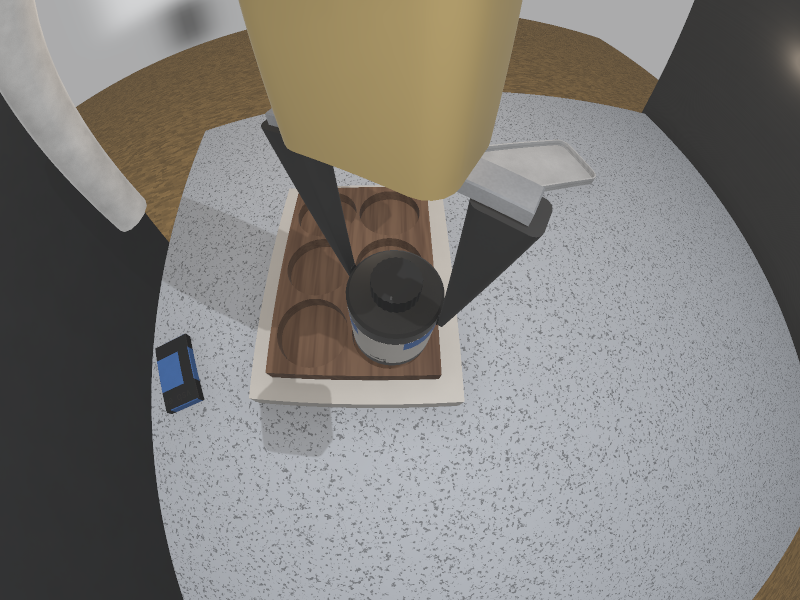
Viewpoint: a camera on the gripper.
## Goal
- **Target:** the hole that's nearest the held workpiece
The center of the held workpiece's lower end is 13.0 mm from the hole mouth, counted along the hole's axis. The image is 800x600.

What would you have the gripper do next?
Tilt the held workpiece's back end 2° left, pivoting on its leading end. Move the held workpiece 1.5 mm left and 2.5 mm away from the camera. Then slide it straight in.
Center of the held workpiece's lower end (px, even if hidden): (391, 329)
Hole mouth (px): (389, 332)
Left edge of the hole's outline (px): (352, 332)
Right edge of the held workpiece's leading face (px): (426, 329)
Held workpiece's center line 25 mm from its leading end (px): (392, 316)
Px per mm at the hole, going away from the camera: 1.2
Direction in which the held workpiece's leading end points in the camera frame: [-0.08, 0.45, 0.89]
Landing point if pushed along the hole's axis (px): (391, 335)
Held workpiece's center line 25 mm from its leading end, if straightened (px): (391, 315)
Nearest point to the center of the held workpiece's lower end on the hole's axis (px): (389, 326)
